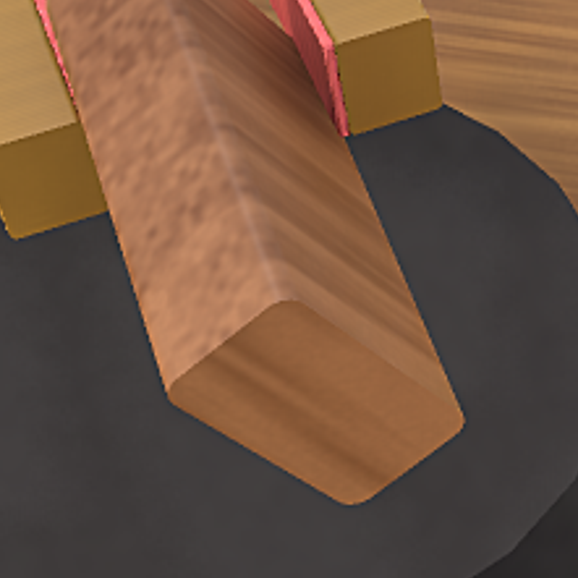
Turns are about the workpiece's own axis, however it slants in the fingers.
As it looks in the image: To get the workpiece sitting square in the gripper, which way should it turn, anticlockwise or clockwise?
Clockwise
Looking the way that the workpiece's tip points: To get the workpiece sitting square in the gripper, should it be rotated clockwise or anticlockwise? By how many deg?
Anticlockwise, 31°
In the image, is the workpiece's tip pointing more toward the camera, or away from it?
Toward
